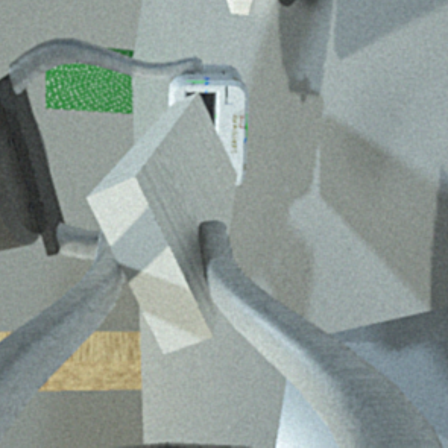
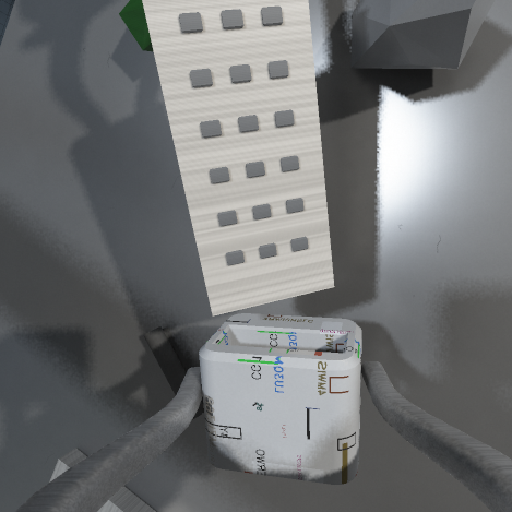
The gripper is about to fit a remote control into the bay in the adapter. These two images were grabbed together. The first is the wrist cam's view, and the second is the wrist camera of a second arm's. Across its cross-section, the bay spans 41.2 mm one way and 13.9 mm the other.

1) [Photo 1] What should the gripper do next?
Tilt the remote control's tail end 8 deg right and 5 deg farther from the camera, pivoting on its tip. Twist it 27 deg clockwise, as seen from its tail end. Shift the remote control 2 mm left and 3 mm farther from the camera. Then guide it straight in.
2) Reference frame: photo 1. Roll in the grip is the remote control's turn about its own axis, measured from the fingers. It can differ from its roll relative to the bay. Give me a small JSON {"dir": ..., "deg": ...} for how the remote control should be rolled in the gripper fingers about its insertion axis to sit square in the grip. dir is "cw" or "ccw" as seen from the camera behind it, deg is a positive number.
{"dir": "cw", "deg": 25}
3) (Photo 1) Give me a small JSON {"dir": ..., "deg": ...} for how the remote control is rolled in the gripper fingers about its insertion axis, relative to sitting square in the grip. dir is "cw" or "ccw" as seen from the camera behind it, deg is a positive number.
{"dir": "ccw", "deg": 25}
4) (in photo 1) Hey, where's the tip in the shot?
(205, 139)
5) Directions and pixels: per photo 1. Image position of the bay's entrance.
(201, 135)
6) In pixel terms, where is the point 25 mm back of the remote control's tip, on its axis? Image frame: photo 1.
(198, 154)
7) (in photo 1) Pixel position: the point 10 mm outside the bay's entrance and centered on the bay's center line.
(202, 142)
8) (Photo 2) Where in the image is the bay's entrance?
(281, 337)
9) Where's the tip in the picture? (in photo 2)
(271, 293)
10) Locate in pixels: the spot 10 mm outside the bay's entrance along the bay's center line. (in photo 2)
(280, 309)
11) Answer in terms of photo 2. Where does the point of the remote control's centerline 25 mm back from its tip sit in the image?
(259, 220)
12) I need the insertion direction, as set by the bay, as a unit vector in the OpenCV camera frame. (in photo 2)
[0.03, 0.97, 0.25]
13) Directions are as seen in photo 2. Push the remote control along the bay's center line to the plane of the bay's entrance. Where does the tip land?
(272, 335)
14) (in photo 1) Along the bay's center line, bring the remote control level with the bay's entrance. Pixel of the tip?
(203, 128)
